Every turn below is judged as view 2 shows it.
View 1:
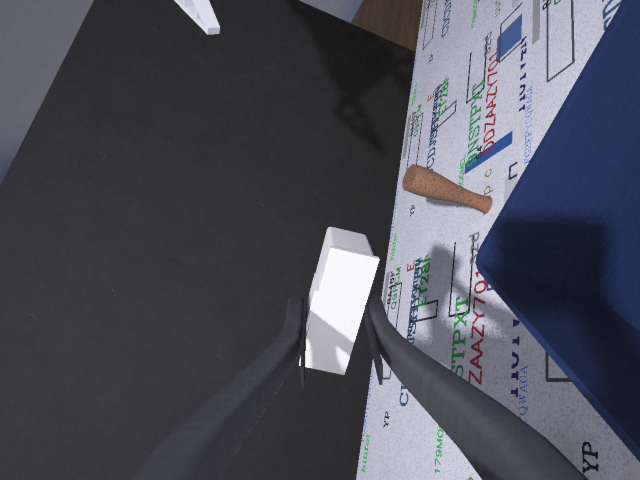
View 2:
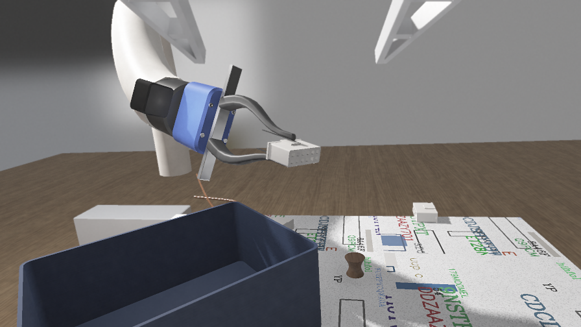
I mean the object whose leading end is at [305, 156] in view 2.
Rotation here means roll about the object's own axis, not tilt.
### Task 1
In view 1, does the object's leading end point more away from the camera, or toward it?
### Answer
Away

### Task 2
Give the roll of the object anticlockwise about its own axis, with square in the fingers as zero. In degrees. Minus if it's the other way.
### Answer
15

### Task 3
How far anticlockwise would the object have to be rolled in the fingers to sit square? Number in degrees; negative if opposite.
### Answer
-15
